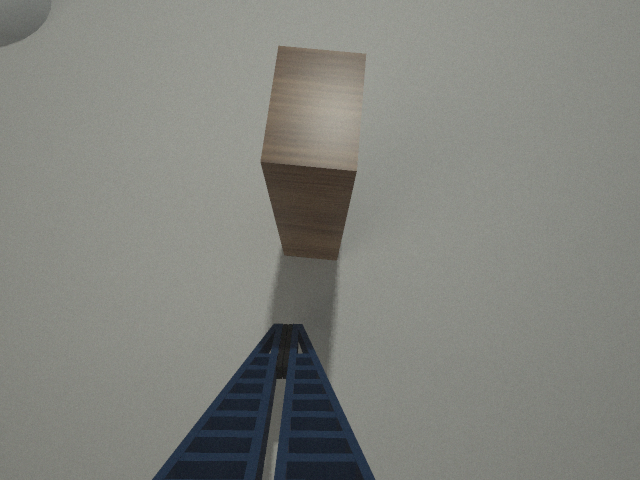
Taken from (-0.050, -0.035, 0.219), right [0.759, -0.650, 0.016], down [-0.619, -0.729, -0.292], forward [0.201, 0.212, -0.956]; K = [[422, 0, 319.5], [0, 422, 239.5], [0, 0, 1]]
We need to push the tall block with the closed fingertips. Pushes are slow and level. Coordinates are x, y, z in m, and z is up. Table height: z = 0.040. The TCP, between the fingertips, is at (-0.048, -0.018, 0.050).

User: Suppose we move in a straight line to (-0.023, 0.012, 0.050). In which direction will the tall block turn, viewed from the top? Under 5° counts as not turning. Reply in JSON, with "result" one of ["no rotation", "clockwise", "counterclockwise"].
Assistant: {"result": "clockwise"}

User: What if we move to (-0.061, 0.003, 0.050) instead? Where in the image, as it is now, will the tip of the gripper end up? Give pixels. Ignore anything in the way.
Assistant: (230, 311)
